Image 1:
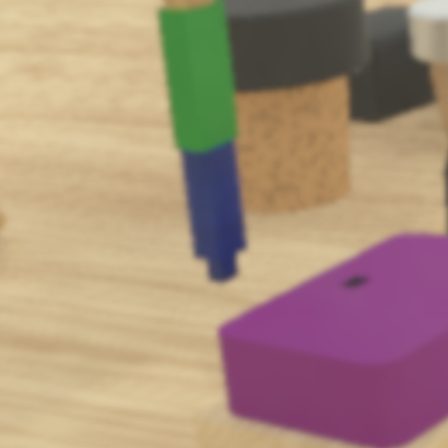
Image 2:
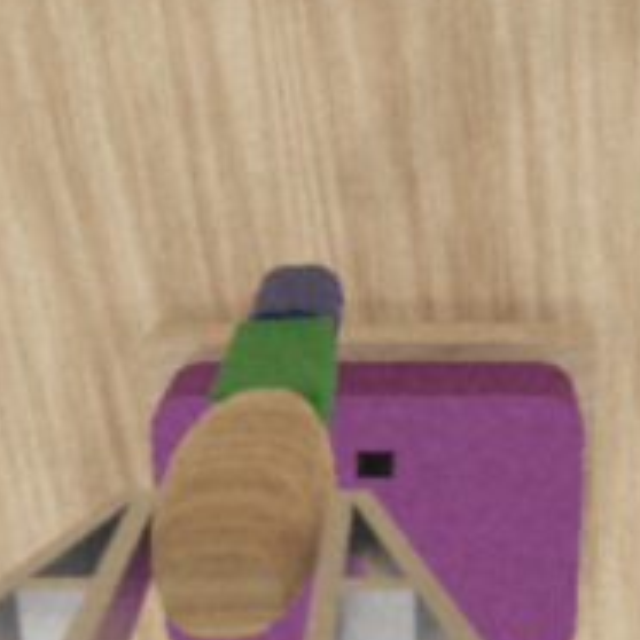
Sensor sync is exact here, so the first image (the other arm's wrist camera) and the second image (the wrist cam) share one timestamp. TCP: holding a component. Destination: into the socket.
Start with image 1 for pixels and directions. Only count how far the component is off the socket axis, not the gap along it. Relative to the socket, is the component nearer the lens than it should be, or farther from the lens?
Farther
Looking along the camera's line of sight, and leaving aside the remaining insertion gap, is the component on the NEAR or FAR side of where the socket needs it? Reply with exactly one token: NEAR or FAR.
FAR
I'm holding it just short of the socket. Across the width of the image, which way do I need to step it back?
To the right.
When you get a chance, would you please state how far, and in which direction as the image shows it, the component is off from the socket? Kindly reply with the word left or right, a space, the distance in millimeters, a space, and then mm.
left 20.9 mm
